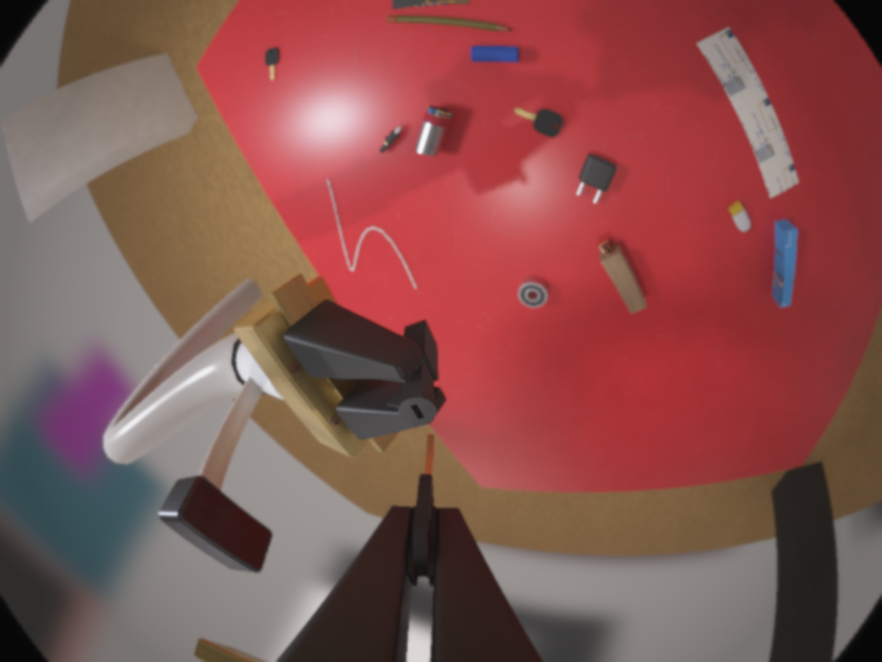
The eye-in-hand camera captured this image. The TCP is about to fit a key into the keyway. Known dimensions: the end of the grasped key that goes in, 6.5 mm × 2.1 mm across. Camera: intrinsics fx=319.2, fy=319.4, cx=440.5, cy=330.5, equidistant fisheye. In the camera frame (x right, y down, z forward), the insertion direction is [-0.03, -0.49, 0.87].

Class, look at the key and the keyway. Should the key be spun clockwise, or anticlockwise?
anticlockwise

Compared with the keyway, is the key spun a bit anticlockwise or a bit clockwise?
clockwise

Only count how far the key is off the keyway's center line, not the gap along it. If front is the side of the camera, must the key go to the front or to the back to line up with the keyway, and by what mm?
To the front, 9.8 mm.

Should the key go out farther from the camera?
No

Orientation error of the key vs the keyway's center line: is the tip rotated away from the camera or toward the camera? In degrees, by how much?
1° toward

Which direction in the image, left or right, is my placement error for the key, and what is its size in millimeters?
Right, 4.8 mm

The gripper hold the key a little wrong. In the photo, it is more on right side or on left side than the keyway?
Right side

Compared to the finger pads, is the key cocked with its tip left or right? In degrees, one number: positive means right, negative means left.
0

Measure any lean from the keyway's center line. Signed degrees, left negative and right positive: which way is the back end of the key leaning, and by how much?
-3°

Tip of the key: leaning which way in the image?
Right

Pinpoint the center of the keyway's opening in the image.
[417, 411]

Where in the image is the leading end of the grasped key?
[431, 435]

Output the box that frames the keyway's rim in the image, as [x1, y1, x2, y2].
[410, 403, 424, 419]

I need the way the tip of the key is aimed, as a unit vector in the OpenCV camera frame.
[0.03, -0.51, 0.86]

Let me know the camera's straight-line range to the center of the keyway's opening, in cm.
10.6 cm

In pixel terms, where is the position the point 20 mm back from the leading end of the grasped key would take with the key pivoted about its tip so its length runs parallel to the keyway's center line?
[431, 484]

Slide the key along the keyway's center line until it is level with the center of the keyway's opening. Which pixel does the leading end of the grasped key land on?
[431, 432]

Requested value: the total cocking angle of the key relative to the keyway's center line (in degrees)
3
